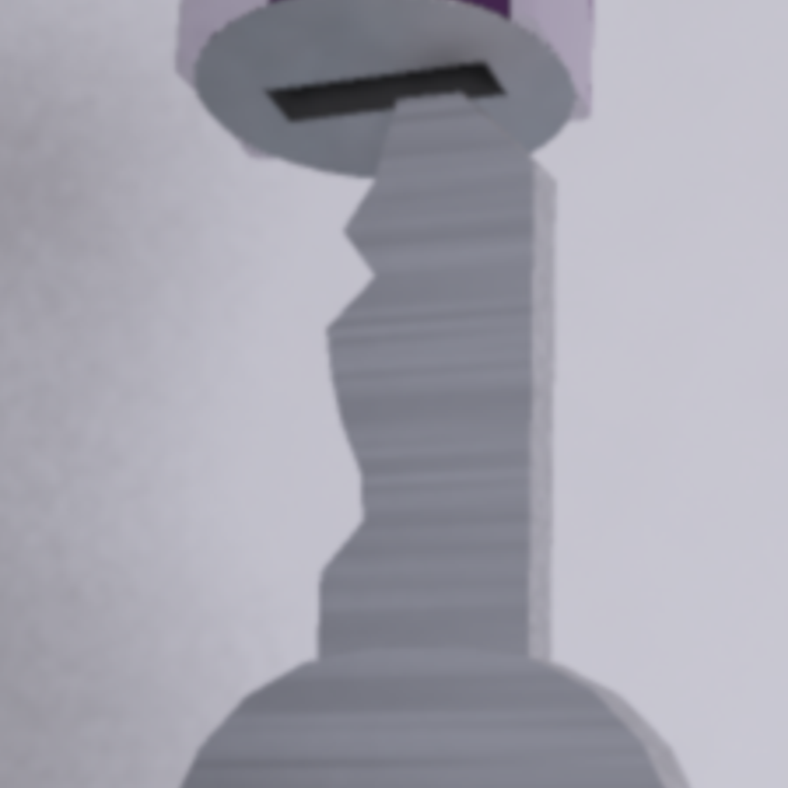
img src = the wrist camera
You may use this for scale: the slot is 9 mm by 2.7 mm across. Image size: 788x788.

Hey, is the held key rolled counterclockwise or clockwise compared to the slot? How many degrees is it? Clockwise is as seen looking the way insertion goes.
4 degrees counterclockwise

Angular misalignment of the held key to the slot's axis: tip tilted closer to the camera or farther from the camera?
closer

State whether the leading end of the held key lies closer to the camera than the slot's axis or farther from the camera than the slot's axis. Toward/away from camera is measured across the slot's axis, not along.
closer

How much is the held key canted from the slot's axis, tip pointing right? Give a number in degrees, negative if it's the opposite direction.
-2

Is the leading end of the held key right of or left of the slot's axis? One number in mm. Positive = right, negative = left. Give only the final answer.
2

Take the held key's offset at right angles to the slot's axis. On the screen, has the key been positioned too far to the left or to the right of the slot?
It has been positioned too far to the right.

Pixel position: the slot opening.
[385, 91]

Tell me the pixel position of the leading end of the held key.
[440, 105]

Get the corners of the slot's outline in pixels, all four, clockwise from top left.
[262, 88], [485, 59], [508, 94], [289, 122]

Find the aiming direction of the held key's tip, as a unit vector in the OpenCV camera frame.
[0.01, -1.00, 0.09]

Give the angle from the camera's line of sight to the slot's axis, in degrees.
61

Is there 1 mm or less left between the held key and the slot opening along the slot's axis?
yes

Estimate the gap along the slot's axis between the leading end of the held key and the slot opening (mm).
1

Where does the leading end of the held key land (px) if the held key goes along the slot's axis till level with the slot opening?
[441, 86]
